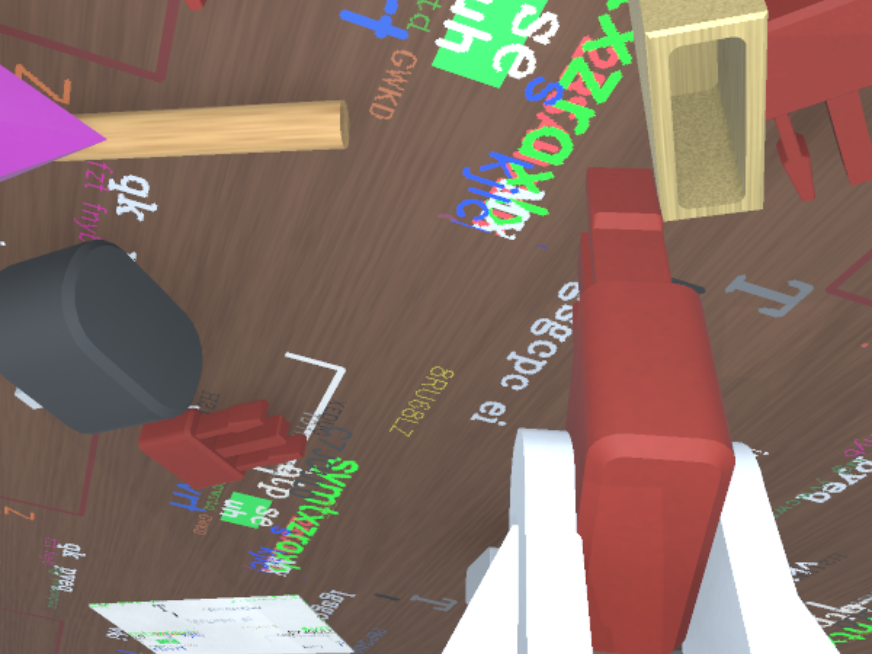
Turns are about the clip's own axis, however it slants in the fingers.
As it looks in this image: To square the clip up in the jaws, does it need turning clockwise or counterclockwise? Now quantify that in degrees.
clockwise, 4°

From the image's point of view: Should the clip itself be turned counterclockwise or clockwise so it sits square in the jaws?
clockwise

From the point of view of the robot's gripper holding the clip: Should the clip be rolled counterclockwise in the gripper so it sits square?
no
